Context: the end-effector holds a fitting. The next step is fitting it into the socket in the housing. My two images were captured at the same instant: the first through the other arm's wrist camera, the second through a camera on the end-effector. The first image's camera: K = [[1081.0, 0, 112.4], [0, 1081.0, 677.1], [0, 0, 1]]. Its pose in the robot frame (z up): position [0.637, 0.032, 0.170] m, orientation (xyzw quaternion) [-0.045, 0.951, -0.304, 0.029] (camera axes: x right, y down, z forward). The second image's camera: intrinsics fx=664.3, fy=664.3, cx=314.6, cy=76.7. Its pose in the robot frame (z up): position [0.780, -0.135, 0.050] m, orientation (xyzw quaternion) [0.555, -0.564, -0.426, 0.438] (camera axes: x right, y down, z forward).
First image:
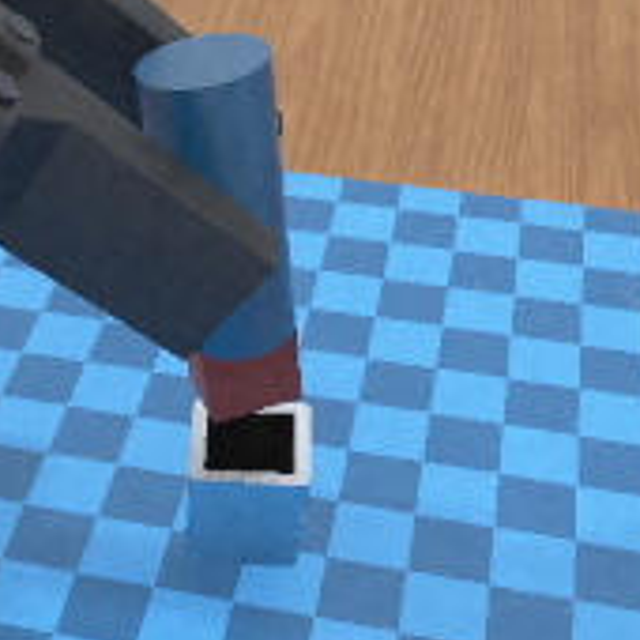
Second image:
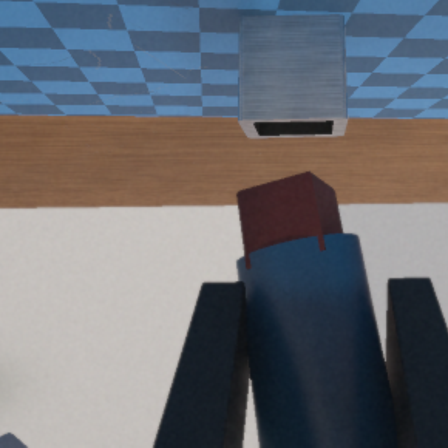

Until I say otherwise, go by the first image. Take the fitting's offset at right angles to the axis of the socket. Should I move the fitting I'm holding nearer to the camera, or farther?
I should move it farther.
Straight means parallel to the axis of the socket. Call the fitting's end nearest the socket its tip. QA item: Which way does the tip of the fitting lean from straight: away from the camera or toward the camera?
The tip leans 9° toward the camera.
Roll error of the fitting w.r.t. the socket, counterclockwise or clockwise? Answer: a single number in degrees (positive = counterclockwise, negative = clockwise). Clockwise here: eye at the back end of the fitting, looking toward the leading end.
18
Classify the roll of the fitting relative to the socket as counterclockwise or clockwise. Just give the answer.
Counterclockwise
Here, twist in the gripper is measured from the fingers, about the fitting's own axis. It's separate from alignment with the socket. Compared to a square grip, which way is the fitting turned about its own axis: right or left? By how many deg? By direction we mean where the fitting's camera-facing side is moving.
Right, 19°
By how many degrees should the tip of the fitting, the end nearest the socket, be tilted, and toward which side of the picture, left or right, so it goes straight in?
11° to the left
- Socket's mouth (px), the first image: [250, 440]
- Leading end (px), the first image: [244, 390]
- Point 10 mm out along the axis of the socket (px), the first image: [254, 400]
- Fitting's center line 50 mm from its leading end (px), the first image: [207, 102]
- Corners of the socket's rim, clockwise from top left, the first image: [208, 409], [295, 413], [294, 474], [203, 469]
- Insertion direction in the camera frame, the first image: [0.03, 0.58, 0.81]
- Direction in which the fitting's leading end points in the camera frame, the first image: [0.20, 0.70, 0.68]
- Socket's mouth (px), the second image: [294, 128]
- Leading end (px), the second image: [287, 189]
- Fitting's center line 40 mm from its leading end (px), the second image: [320, 387]
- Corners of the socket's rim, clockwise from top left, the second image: [252, 122], [333, 120], [331, 134], [259, 135]
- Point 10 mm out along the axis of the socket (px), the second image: [295, 172]
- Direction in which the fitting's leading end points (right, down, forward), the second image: [-0.18, -0.89, 0.43]
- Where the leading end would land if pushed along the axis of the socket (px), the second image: [286, 127]
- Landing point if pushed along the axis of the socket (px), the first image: [239, 446]
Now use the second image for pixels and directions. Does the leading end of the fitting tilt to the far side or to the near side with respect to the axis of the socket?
Far side
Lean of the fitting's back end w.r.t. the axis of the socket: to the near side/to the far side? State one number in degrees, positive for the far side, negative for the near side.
-11
